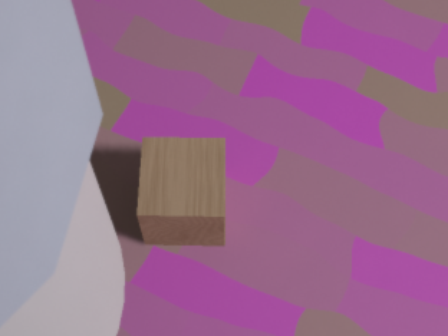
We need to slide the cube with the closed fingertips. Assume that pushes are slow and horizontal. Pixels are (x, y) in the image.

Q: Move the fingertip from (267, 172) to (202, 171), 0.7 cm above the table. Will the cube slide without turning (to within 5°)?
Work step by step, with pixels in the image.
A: In the image, it goes mostly left.
The center of mass is at (184, 192). Projected to the push's height, it's at (185, 201).
The push's line passes above the center of mass.
Pushing left, above the center of mass, turns it counterclockwise.
Answer: No
